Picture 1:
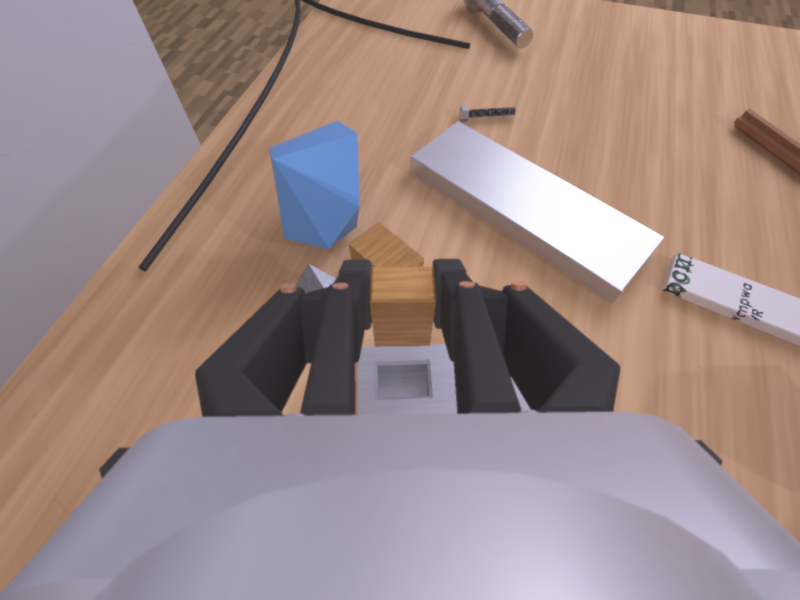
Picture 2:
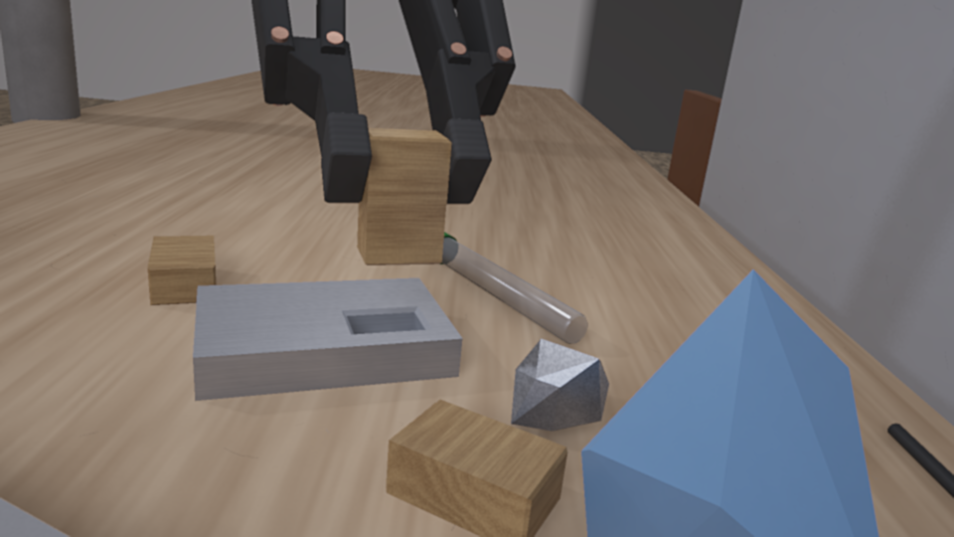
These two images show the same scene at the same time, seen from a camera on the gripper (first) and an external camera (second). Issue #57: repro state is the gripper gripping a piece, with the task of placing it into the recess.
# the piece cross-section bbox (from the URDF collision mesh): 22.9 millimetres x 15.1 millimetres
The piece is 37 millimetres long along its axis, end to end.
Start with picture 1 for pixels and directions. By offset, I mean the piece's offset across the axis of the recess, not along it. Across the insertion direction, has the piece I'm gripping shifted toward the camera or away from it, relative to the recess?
It has shifted away from the camera.
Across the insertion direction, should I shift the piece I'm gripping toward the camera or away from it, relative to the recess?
I should shift it toward the camera.
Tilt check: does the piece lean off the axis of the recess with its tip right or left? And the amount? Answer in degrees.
0.0°
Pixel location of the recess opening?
[402, 379]
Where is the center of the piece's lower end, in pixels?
[402, 331]
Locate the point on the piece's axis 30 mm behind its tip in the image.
[402, 293]
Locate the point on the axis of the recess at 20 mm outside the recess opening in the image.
[403, 362]
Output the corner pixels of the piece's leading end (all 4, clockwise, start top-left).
[377, 317], [426, 317], [427, 345], [376, 345]
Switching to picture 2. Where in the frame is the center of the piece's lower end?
[398, 257]
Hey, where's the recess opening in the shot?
[386, 319]
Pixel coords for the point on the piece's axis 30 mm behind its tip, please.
[404, 159]
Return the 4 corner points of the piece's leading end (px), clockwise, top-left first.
[359, 250], [427, 249], [438, 264], [367, 265]
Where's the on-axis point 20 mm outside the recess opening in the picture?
[389, 263]
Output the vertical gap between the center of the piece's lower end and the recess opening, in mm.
26.2 mm
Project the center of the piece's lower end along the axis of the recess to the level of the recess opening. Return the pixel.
[394, 335]
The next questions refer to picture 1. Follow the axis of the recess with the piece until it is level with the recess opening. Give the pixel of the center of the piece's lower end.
[401, 356]
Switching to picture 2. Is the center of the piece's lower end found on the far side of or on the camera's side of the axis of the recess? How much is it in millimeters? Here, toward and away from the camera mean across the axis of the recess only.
camera's side, 11.3 mm
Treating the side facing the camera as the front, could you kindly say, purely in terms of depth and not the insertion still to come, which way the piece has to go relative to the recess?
Toward the back
